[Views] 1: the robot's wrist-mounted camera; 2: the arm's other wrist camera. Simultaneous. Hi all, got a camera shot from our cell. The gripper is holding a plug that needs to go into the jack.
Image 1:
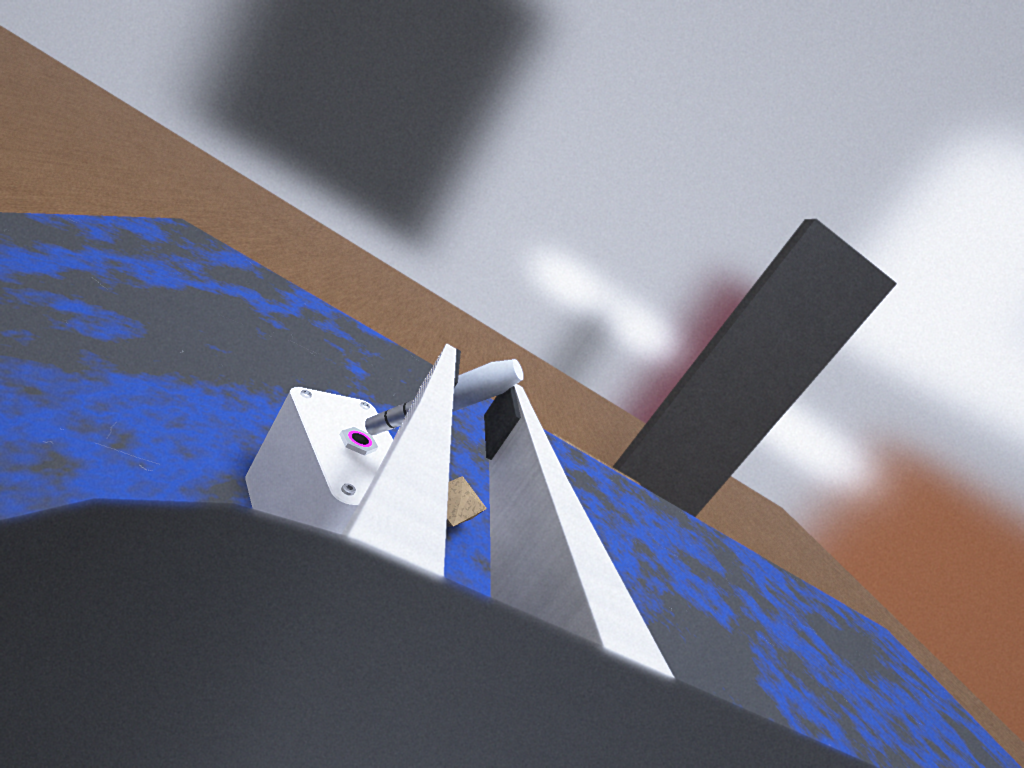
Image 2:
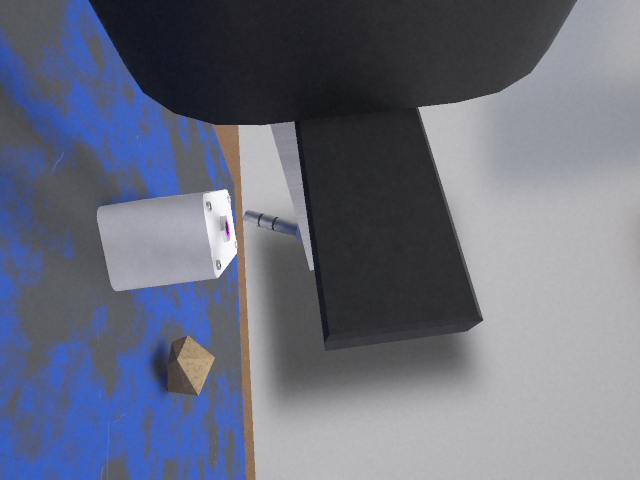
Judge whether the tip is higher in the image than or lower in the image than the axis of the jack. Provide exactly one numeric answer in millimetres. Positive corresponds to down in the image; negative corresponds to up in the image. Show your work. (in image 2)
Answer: Tip at [245, 216], jack at [227, 228]
Gap along the axis ≈ 11.0 mm
Pushed straight in, it lands at [222, 219]
Its miss has a component of 9.6 px up in the image
Scale that way ≈ 2.13 px/mm
Offset = 9.6 / 2.13 = 4.5 mm
Answer: -4.5

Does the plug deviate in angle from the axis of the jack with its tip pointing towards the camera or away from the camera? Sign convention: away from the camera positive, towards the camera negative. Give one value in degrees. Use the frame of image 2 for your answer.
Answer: 30

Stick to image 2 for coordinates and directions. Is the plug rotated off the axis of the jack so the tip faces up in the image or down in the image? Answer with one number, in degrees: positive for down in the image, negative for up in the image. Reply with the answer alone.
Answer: -18

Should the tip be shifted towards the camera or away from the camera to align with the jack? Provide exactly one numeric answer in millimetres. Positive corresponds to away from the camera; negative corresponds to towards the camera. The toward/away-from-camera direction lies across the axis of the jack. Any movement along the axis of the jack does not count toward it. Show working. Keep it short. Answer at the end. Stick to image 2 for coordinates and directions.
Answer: Image 2: tip at [245, 216], jack at [227, 228]
Image 1: tip at [369, 427], jack at [360, 438]
Let g be the gap along the axis, d the offset away from image 2's camera, and s the offset downward in image 2
s ≈ -4.5 mm
In image 2 it looks 9.1 mm out along the axis: 0.98 g + 0.18 d = 9.1
In image 1 it looks 0.7 mm across the axis (right is positive): -0.51 d + 0.86 s = 0.7
Solving: g = 10.9 mm, d = -9.0 mm
Answer: 9.0
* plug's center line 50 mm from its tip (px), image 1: [499, 376]
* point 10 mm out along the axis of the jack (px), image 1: [373, 416]
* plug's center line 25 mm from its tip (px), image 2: [292, 228]
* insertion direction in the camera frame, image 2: [-0.99, 0.13, -0.04]
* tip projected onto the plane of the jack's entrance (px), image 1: [354, 452]
